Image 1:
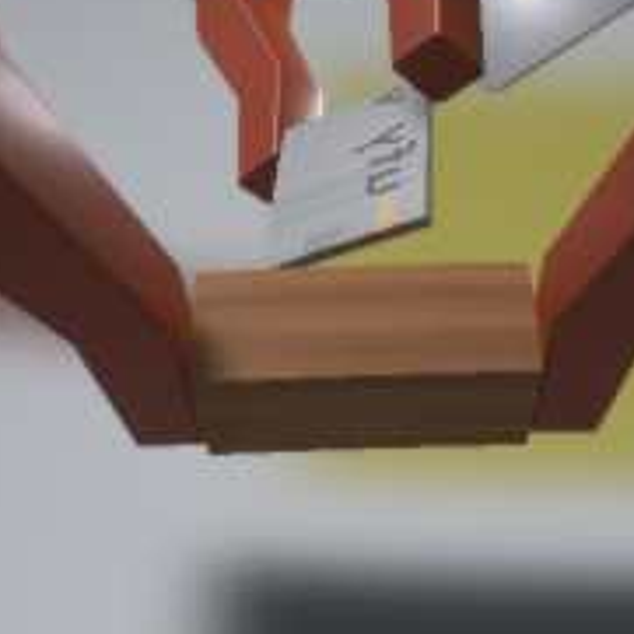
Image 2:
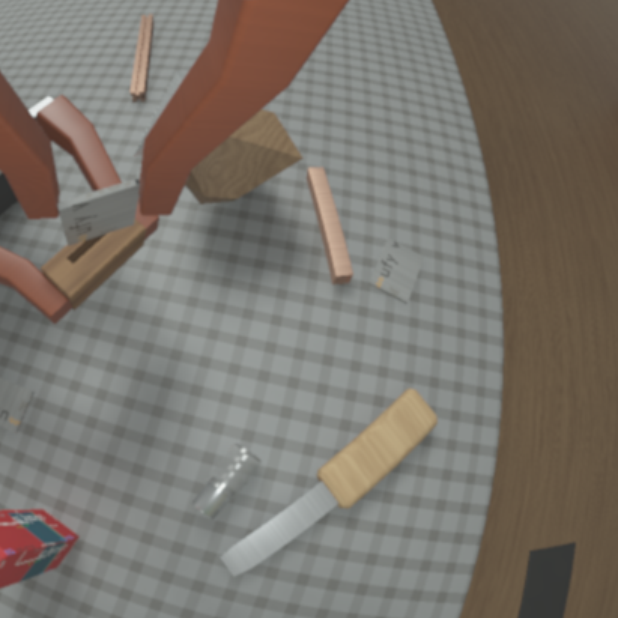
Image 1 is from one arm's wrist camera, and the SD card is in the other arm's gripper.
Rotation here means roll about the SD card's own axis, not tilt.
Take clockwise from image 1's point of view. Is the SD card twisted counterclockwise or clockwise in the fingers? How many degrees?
clockwise, 17°
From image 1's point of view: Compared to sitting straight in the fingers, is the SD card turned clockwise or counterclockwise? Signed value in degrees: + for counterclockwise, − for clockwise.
-17
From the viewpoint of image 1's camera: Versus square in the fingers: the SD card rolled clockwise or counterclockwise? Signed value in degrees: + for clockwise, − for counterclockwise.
17
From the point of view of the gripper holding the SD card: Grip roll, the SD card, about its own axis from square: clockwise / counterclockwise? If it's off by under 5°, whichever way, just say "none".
counterclockwise
